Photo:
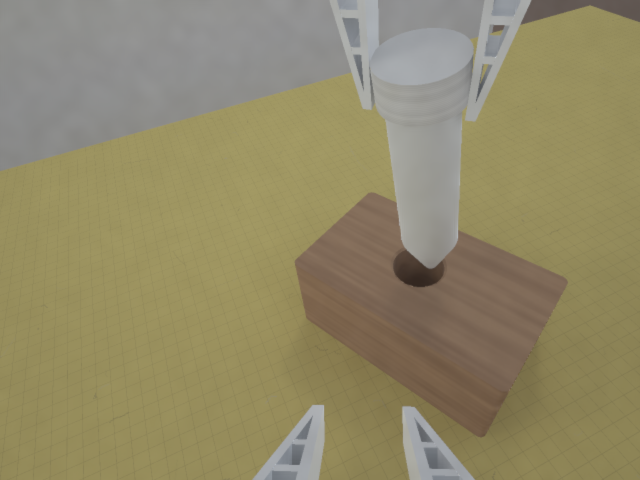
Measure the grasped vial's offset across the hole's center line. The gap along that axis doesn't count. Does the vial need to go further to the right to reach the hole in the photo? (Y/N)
N

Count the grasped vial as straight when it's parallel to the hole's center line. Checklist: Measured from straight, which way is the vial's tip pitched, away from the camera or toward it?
The tip is pitched 8° away from the camera.

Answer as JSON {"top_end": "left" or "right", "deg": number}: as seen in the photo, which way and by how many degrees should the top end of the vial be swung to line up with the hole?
{"top_end": "right", "deg": 6}

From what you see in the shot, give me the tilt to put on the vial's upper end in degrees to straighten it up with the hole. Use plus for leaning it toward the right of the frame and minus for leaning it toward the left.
6°

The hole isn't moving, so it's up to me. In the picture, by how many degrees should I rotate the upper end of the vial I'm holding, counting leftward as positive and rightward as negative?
-6°
